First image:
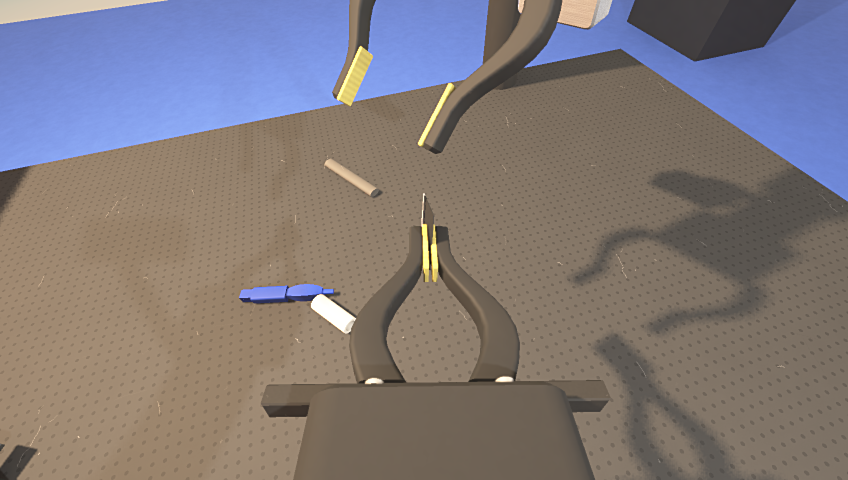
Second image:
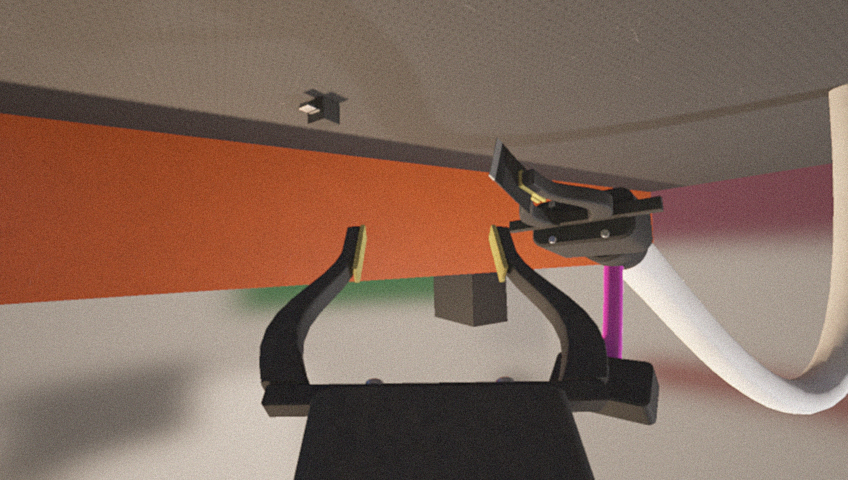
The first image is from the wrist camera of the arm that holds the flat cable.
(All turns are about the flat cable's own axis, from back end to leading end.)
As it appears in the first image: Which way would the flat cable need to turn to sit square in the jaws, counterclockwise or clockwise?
counterclockwise
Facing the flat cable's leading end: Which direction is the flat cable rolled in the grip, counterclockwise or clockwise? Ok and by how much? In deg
3° counterclockwise
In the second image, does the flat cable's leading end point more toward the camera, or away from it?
toward
